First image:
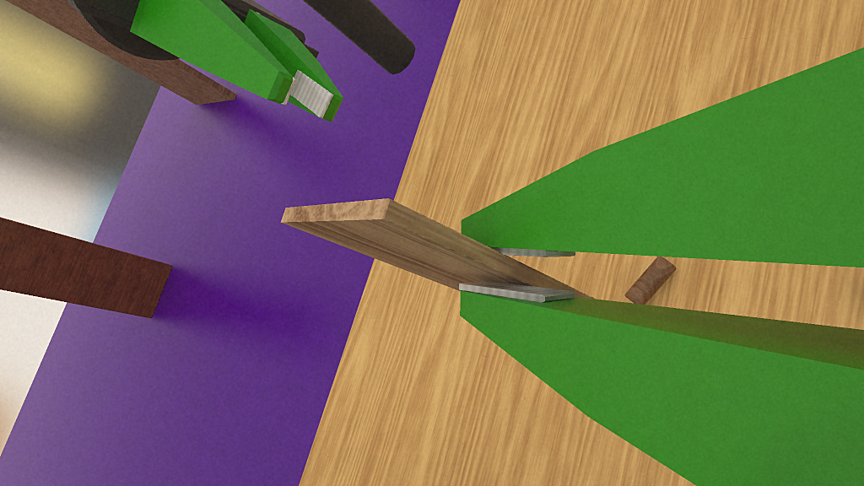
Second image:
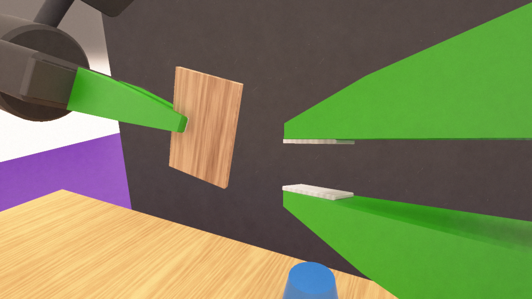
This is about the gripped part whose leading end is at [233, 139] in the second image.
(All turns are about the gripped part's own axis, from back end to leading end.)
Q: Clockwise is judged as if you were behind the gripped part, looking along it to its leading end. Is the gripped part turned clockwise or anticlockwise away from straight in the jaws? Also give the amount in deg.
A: Clockwise, 19°

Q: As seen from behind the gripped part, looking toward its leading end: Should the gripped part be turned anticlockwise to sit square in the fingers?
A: Yes
